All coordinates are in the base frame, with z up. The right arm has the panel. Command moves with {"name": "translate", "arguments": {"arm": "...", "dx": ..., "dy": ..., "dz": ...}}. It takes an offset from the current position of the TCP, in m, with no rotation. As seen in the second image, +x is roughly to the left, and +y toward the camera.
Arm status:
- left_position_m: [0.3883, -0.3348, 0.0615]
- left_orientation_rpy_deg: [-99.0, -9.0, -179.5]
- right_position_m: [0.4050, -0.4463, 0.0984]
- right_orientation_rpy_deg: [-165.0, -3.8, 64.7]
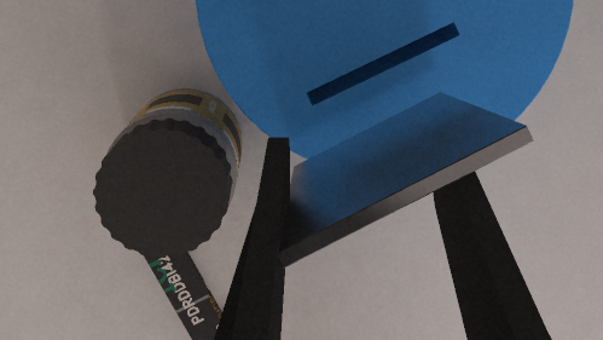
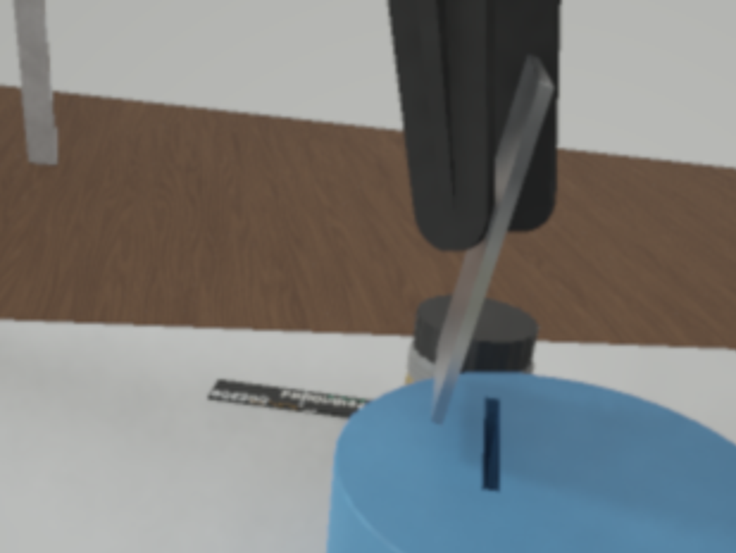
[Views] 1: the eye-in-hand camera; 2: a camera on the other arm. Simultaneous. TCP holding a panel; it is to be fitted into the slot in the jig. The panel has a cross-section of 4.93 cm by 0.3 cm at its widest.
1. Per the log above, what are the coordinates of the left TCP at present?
[0.3883, -0.3348, 0.0615]
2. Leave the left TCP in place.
{"name": "translate", "arguments": {"arm": "left", "dx": 0.0000, "dy": 0.0000, "dz": 0.0000}}
